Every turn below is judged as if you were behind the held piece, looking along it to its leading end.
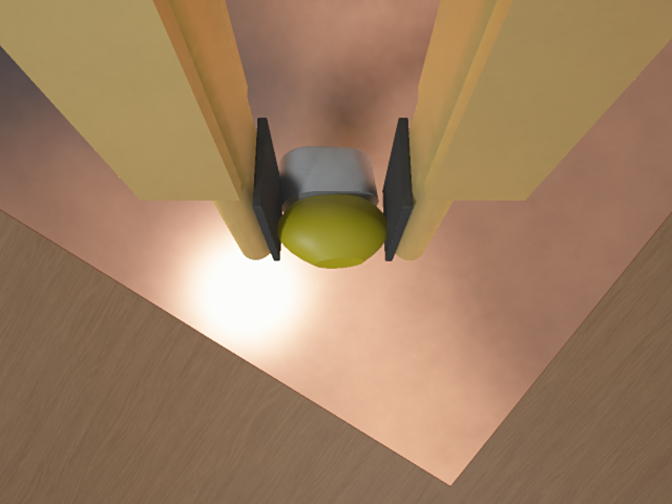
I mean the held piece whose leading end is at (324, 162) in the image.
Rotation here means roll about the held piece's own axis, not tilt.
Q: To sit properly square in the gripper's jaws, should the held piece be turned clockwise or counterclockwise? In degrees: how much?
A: 15.5° counterclockwise

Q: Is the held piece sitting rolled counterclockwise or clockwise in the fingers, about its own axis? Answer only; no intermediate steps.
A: Clockwise
